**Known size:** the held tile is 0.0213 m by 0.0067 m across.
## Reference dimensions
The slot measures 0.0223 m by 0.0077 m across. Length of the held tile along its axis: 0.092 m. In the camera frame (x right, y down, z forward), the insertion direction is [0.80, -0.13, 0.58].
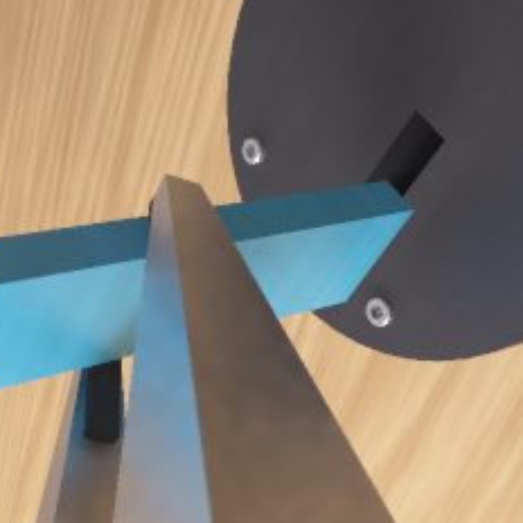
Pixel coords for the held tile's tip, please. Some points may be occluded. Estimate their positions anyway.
(366, 243)
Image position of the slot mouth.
(393, 175)
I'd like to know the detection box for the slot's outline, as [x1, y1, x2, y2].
[347, 109, 445, 236]
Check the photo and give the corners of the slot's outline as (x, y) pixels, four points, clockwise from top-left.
(416, 109), (445, 140), (372, 236), (347, 206)
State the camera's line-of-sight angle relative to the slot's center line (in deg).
39°
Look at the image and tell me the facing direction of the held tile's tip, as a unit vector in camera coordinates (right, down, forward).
[0.80, -0.16, 0.58]
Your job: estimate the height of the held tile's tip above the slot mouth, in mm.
12 mm
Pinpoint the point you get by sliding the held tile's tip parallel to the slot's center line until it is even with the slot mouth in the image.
(413, 235)
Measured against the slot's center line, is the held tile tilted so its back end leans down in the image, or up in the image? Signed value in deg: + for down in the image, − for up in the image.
1
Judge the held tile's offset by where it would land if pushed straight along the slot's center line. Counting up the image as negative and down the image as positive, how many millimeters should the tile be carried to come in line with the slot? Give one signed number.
-11 mm
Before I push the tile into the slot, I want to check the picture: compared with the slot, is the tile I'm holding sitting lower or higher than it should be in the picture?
lower
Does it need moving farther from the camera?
Yes.
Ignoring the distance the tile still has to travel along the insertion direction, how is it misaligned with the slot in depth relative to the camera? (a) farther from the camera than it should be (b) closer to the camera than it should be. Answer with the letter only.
b
